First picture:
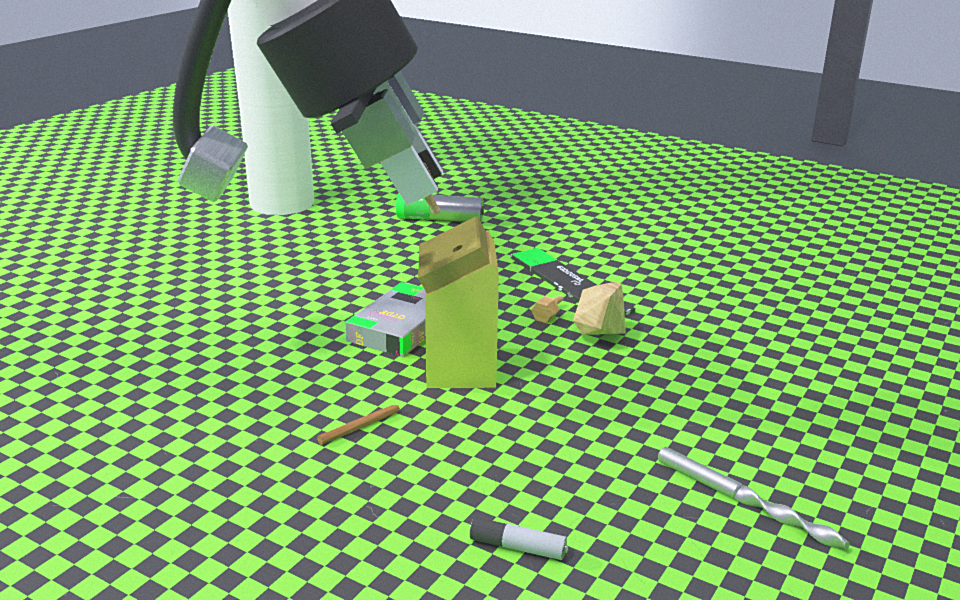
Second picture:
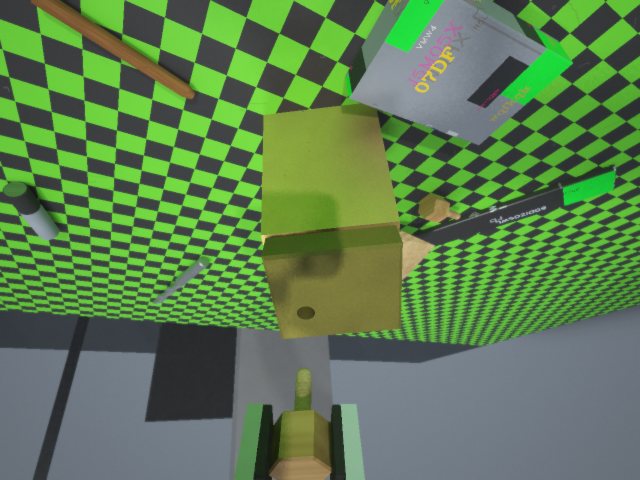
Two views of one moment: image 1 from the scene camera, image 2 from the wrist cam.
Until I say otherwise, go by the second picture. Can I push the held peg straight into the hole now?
Yes. It's lined up and straight, so guide it straight in.
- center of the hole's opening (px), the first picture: [457, 248]
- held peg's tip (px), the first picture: [438, 213]
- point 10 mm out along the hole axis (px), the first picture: [449, 233]
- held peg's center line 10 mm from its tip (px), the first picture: [429, 198]
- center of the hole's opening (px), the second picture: [305, 313]
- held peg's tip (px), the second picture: [304, 369]
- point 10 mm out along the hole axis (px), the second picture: [305, 334]
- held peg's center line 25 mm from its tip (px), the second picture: [300, 457]
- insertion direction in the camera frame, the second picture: [-0.01, -0.54, 0.84]
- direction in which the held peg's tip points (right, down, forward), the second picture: [0.00, -0.55, 0.84]
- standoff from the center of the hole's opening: 23.5 mm
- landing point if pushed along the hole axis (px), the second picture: [305, 313]
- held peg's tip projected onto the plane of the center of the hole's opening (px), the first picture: [457, 248]
